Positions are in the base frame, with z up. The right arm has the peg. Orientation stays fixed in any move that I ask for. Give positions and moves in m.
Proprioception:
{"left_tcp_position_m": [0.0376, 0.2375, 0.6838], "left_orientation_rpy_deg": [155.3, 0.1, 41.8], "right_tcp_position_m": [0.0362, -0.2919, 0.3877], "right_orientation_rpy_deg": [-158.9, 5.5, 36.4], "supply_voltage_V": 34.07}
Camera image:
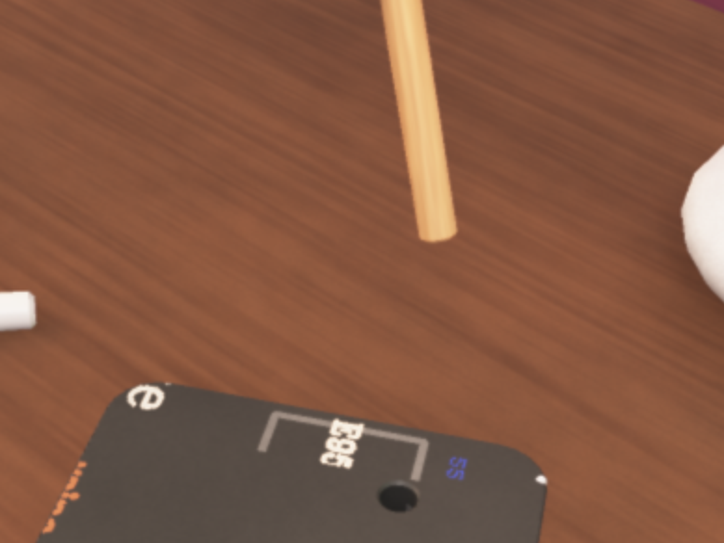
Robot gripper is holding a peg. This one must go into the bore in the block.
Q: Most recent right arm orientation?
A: [-158.9, 5.5, 36.4]
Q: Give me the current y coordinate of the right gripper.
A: -0.2919 m
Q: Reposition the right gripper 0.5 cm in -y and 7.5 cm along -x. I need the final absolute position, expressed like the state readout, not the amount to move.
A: [-0.0388, -0.2969, 0.3877]
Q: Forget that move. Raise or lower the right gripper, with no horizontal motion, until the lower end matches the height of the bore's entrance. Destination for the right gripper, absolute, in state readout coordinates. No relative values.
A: [0.0362, -0.2919, 0.3449]
